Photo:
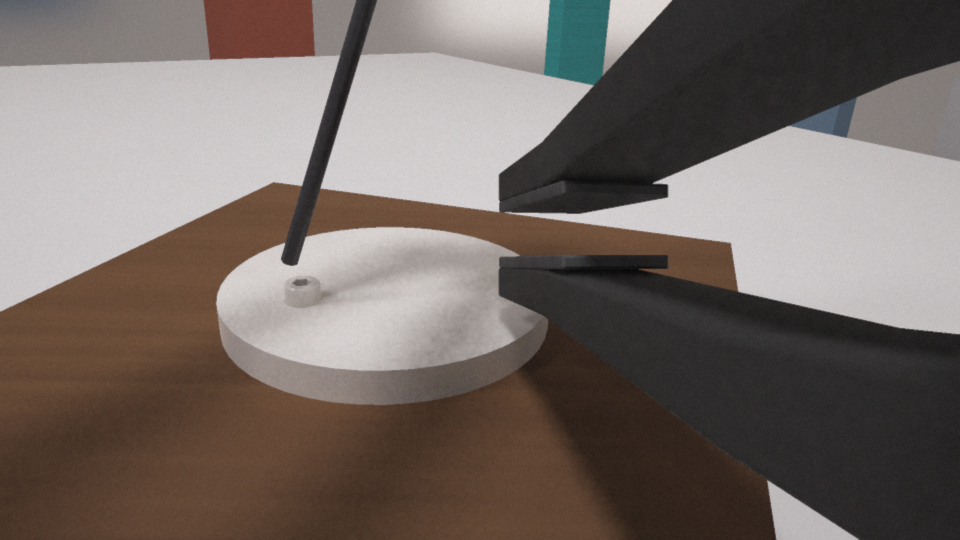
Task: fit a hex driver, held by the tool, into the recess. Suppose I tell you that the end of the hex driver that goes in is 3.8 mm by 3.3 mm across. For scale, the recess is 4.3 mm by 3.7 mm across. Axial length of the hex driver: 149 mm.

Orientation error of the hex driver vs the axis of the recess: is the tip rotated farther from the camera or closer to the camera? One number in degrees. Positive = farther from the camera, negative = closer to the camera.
0
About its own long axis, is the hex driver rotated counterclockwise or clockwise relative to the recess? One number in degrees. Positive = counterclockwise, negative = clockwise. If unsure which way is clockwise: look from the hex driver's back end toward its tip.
-13
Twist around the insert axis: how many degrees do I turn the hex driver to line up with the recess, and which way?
13°, counterclockwise
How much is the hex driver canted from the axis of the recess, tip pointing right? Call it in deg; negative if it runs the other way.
-19
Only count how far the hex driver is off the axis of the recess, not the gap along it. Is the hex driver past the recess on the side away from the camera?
No
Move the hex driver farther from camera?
Yes
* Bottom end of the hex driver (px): (288, 263)
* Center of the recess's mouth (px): (301, 281)
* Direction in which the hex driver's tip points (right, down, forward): [-0.35, 0.89, 0.28]
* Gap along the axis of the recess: 6.3 mm
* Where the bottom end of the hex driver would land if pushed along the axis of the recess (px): (290, 289)
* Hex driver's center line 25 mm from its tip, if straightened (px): (280, 148)
